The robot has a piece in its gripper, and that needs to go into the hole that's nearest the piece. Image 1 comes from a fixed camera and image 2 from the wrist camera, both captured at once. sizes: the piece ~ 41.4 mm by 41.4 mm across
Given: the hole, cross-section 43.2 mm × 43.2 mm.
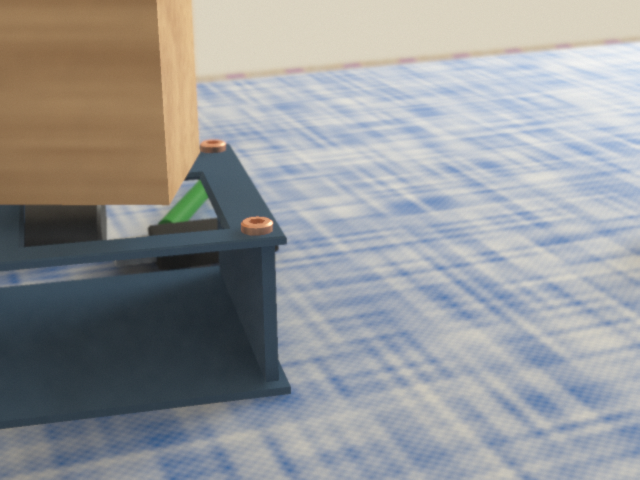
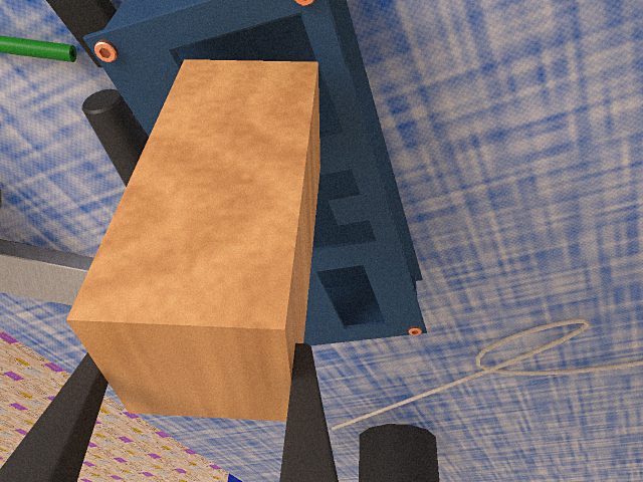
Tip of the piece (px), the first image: [96, 176]
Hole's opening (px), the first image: [119, 205]
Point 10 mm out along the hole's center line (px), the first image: [116, 164]
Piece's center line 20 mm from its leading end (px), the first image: [89, 91]
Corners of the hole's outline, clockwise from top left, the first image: [24, 186], [199, 172], [225, 227], [23, 245]
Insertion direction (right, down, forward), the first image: [0.01, 0.94, 0.34]
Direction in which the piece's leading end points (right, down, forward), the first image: [0.01, 0.94, 0.34]
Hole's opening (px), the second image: [260, 93]
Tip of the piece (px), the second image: [257, 117]
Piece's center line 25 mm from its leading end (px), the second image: [246, 165]
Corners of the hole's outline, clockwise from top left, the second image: [172, 51], [300, 15], [339, 130], [229, 154]
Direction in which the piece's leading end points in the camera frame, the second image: [0.06, -0.74, 0.67]
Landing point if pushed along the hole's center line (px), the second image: [260, 105]
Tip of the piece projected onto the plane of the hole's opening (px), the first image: [99, 205]

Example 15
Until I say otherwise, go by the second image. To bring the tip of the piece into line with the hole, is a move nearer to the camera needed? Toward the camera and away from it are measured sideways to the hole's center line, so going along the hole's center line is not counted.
Yes

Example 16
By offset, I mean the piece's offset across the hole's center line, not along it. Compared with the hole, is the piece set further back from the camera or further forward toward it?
Further back

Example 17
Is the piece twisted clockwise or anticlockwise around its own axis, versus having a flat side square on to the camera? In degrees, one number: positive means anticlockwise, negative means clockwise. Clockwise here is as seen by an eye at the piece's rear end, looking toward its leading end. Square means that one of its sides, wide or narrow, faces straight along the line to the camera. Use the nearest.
17.0

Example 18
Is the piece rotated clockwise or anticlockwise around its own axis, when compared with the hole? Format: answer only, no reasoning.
Clockwise

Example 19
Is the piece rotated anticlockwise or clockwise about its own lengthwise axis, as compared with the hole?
Clockwise
